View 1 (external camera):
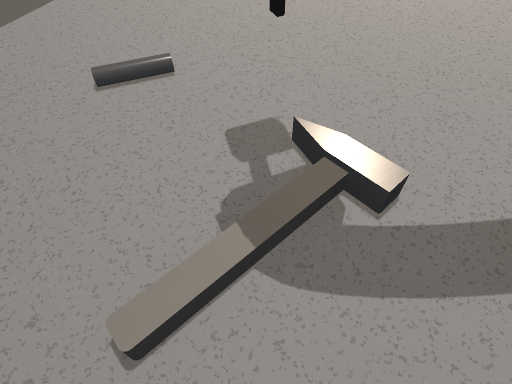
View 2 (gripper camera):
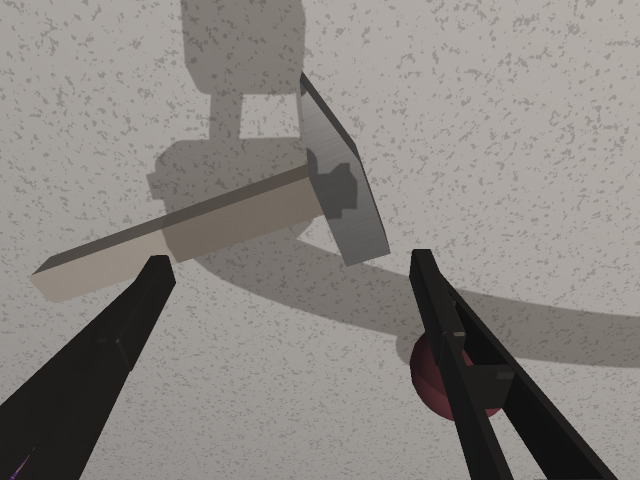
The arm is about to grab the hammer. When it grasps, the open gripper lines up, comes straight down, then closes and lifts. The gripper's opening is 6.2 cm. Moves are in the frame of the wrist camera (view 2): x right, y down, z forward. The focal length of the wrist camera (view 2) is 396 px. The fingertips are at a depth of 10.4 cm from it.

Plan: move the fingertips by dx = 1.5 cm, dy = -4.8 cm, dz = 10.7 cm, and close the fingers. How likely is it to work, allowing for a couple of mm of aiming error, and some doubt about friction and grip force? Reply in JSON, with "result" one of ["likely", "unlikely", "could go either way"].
{"result": "likely"}

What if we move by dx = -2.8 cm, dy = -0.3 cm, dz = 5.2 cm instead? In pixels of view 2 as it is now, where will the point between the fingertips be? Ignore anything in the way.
(228, 248)

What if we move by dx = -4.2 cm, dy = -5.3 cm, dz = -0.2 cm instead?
(128, 61)

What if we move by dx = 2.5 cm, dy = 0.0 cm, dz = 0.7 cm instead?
(380, 264)

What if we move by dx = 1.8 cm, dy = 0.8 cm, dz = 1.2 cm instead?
(356, 291)

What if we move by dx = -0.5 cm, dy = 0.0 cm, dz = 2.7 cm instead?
(280, 260)

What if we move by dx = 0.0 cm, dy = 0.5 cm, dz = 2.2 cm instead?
(295, 276)
